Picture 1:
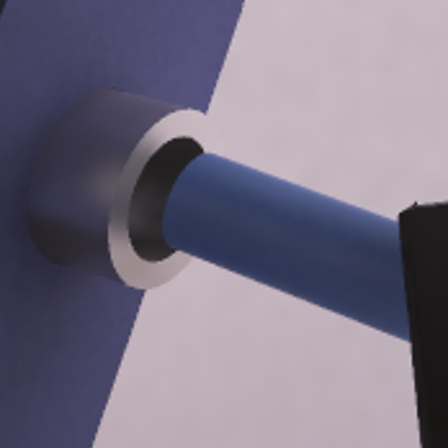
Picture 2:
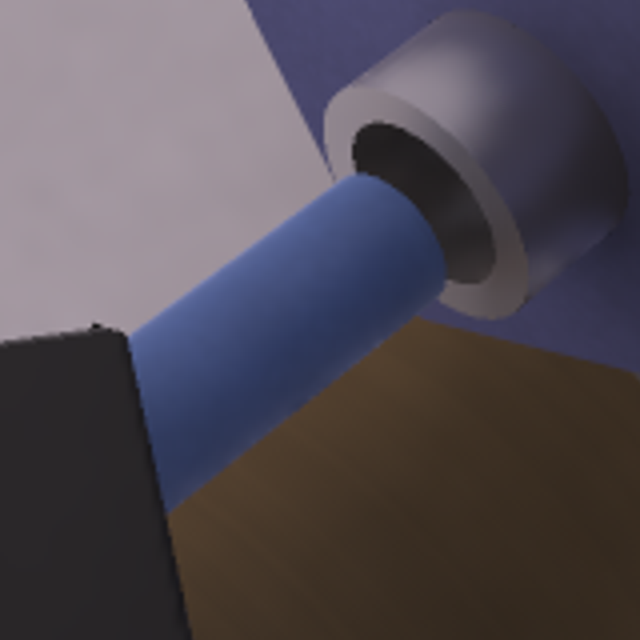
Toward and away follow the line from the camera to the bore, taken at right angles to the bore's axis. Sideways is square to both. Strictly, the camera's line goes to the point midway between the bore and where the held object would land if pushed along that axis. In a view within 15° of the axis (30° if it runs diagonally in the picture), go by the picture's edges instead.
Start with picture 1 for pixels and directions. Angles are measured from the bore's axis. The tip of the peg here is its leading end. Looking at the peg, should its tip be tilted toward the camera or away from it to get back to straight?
away
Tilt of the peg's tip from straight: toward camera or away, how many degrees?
Toward, 3°
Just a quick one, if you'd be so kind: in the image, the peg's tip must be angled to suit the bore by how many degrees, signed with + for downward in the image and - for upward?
+4°
